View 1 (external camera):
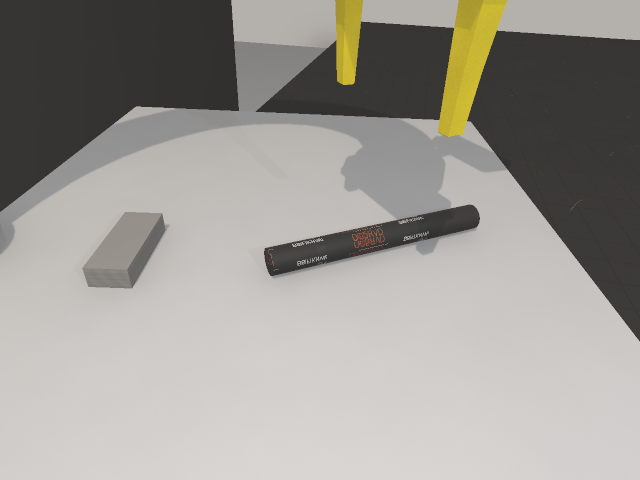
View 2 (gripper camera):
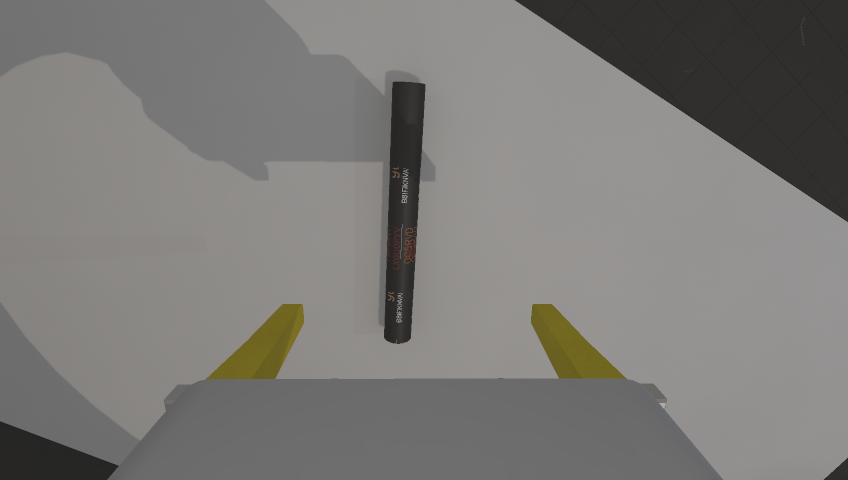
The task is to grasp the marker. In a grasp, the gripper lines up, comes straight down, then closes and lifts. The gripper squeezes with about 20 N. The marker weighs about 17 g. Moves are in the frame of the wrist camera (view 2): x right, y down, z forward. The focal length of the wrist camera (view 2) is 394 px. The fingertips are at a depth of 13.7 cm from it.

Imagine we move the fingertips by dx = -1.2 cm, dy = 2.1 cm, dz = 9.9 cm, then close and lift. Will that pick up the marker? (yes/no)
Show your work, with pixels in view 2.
Open fingertips: [334, 317] and [466, 317]
Their height above the table: 0.3 cm
Way in: clear.
The fingers overlap it by 1.3 cm from their tips.
Width at the pads: 1.5 cm
Once gripped, the pads press on it head-on.
Weight: about 17 g
Center of mass: [402, 221], 6.0 cm horizontally from the middle of where it's gripped
The pads can hold that.
Answer: yes

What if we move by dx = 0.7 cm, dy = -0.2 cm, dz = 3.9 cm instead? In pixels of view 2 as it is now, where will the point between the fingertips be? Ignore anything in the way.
[434, 292]

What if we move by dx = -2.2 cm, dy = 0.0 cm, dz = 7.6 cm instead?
[379, 286]

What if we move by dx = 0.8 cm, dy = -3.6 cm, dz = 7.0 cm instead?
[434, 220]

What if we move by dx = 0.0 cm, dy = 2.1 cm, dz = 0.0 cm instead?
[418, 373]

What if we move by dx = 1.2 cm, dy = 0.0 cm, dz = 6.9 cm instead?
[443, 288]

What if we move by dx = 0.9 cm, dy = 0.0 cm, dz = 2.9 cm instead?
[439, 300]

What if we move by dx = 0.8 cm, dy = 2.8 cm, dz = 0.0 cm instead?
[441, 393]
